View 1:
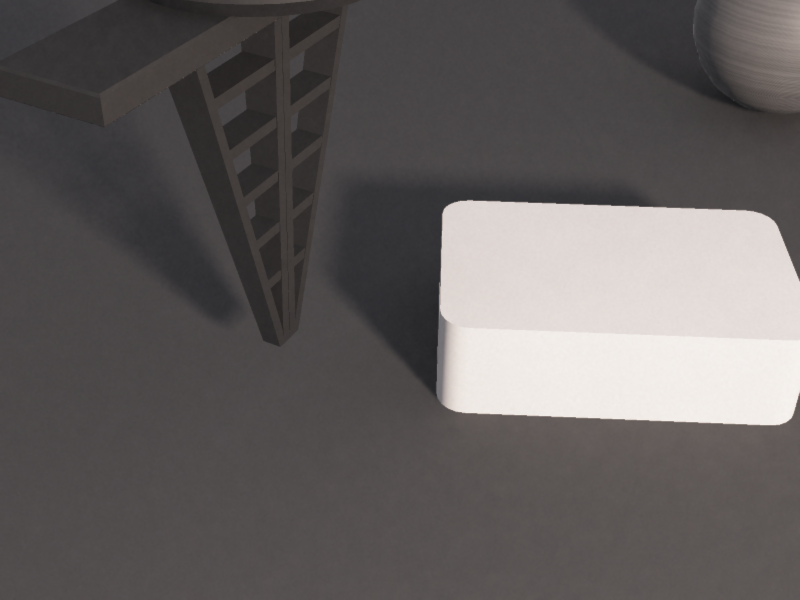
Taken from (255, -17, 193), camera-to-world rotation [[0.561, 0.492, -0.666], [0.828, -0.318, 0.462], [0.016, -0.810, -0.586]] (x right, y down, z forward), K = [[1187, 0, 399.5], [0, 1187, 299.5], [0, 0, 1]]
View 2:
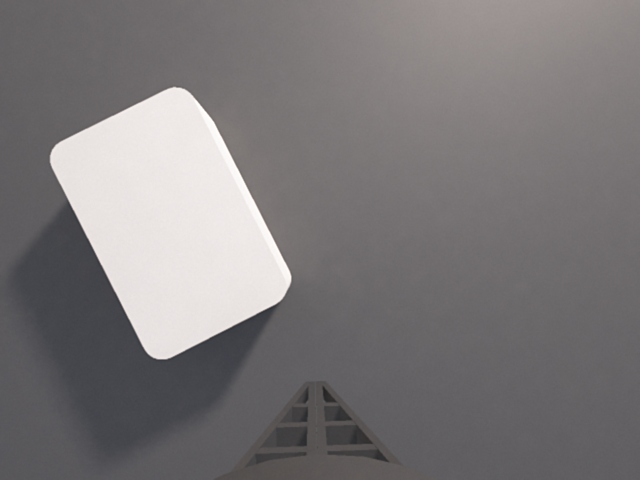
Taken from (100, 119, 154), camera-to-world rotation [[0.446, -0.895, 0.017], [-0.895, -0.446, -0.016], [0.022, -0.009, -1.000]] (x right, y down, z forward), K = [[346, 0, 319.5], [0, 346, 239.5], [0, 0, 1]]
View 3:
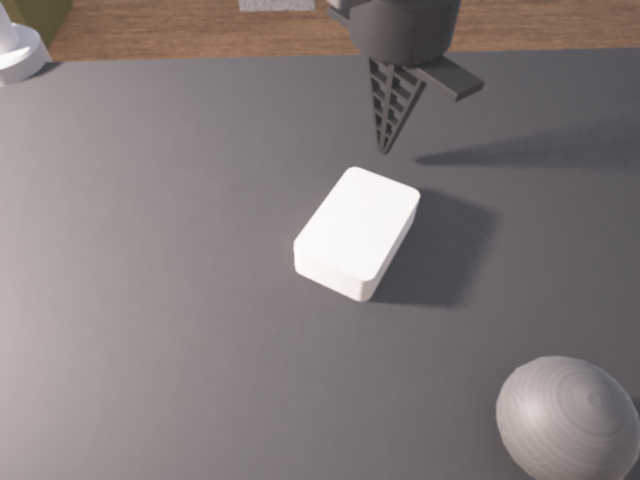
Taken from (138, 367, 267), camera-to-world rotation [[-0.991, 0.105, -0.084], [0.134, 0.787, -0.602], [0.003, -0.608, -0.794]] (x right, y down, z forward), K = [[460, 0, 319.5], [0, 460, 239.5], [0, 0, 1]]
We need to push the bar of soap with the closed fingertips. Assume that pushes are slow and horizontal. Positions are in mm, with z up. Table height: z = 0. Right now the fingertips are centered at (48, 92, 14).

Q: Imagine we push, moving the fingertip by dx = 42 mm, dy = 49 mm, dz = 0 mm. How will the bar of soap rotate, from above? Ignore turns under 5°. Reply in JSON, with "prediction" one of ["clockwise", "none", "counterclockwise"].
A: {"prediction": "counterclockwise"}

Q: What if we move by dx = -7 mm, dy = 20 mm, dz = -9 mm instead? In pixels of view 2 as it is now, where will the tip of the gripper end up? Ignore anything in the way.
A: (266, 372)

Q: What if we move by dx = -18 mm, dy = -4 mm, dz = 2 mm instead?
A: (304, 435)

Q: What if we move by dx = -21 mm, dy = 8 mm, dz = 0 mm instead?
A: (275, 425)
